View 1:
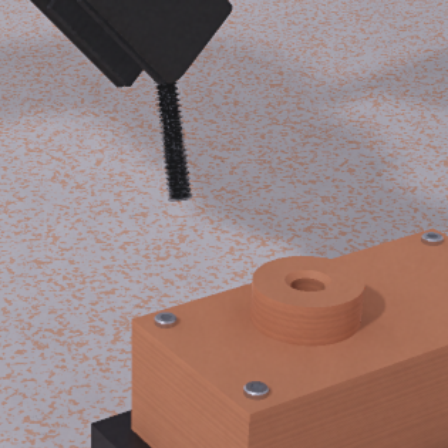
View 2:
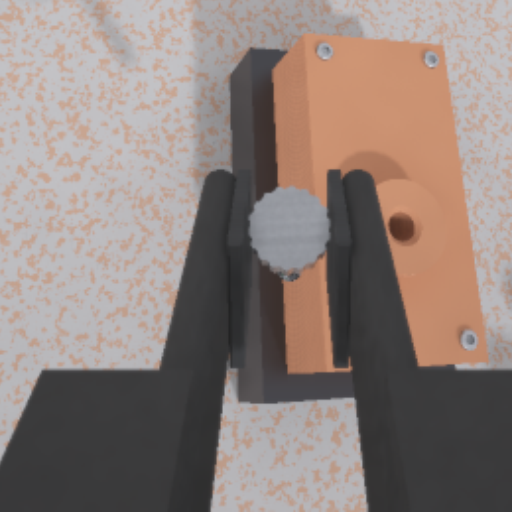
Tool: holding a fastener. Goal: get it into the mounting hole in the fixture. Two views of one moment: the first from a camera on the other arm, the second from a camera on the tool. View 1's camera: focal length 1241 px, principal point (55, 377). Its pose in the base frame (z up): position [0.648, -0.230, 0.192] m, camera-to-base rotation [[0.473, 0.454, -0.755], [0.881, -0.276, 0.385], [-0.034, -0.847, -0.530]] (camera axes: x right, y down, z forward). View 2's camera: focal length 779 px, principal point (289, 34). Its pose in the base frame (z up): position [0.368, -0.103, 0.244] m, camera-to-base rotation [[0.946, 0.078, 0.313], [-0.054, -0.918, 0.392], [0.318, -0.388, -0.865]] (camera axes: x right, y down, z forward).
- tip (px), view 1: (180, 199)
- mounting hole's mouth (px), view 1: (308, 280)
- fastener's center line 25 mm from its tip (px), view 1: (166, 89)
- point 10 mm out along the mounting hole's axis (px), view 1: (311, 238)
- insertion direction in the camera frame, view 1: [0.03, 0.85, 0.53]
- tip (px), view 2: (289, 268)
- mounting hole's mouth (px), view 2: (404, 225)
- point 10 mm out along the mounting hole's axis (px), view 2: (422, 218)
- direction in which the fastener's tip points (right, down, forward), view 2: [0.00, 0.43, 0.90]
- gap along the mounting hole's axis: 9 mm
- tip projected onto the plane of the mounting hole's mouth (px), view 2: (277, 273)
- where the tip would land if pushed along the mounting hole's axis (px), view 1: (179, 234)
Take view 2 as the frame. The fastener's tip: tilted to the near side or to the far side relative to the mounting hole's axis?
far side
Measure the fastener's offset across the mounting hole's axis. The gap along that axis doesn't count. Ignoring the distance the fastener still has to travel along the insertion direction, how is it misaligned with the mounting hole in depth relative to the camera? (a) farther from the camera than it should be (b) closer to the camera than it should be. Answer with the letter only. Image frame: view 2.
b
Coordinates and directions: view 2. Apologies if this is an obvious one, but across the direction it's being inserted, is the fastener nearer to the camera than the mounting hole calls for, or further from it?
nearer
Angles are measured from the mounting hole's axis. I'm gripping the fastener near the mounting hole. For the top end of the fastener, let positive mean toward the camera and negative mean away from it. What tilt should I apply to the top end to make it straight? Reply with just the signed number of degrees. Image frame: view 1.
16
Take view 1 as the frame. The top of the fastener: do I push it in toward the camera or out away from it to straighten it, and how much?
In toward the camera, 16 degrees
